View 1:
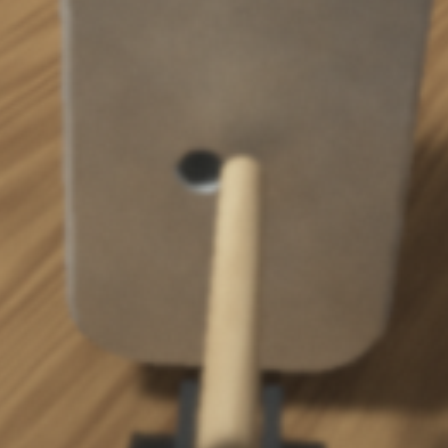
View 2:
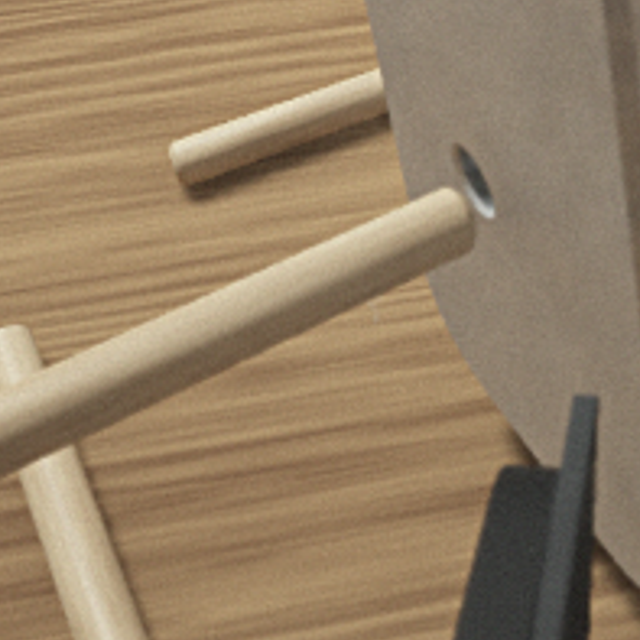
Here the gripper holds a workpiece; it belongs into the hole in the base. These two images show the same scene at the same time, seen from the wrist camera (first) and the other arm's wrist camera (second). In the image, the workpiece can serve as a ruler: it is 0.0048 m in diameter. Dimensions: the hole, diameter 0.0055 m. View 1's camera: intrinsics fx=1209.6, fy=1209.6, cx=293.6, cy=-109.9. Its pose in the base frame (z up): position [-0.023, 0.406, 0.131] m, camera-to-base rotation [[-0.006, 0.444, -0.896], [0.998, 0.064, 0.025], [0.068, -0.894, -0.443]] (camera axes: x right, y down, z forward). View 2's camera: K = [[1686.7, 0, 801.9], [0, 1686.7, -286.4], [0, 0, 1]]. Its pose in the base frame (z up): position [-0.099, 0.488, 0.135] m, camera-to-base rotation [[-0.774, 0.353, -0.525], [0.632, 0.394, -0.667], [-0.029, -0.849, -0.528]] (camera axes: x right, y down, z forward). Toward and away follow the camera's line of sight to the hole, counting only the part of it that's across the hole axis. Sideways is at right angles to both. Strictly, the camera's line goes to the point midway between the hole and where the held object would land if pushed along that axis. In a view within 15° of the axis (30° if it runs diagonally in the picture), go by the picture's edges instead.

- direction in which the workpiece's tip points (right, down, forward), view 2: [0.77, -0.24, 0.59]
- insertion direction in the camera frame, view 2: [0.77, -0.35, 0.53]
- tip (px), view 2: [463, 216]
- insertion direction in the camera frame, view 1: [0.01, -0.44, 0.90]
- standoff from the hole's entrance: 3 mm

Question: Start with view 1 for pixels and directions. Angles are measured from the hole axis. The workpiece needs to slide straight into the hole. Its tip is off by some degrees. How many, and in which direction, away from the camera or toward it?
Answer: 8 degrees, away from the camera.

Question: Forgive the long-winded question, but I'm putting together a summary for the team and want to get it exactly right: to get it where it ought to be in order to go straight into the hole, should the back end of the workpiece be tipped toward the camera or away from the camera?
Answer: Away
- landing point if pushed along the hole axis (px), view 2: [501, 194]
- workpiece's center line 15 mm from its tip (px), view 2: [262, 311]

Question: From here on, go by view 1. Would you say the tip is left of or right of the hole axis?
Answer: right
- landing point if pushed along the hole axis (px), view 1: [244, 155]
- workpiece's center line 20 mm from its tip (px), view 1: [237, 286]

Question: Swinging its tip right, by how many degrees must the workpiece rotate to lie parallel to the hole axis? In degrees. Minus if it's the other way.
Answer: 0
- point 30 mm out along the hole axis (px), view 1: [177, 380]
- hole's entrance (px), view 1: [201, 170]
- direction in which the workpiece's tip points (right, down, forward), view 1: [-0.01, -0.32, 0.95]
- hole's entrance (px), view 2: [472, 180]
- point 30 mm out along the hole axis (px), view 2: [74, 406]

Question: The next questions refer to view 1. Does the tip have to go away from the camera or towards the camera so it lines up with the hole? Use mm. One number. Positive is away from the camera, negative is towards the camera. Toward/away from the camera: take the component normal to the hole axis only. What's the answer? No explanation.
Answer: 3

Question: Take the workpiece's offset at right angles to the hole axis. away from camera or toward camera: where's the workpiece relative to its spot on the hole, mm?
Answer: toward camera, 3 mm
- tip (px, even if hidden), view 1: [243, 173]
